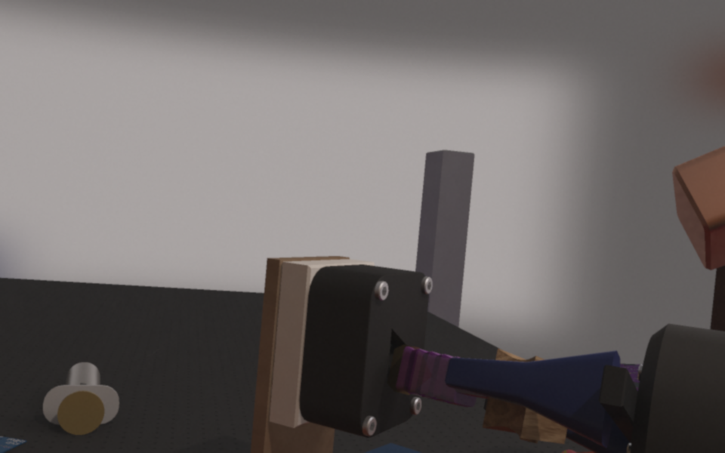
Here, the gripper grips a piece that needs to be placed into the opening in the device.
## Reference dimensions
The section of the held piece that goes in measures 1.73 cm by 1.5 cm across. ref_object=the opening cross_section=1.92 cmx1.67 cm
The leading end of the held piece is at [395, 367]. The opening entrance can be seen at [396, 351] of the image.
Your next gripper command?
Tilt the piece's tail end 4° to the far side, pivoting on its tip. Twist it 15° counterclockwise, as seen from its tail end. Move the piece 6 mm toward the top of the picture and 2 mm to the far side. Then slide it straight in.
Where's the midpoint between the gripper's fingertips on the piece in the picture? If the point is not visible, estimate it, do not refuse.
[469, 386]
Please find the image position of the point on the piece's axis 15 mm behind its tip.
[430, 375]
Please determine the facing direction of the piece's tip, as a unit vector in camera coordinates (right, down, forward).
[-0.83, -0.09, 0.56]
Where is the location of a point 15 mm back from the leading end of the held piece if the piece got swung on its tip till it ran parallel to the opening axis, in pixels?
[431, 374]
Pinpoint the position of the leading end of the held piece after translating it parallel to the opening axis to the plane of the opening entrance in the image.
[391, 366]
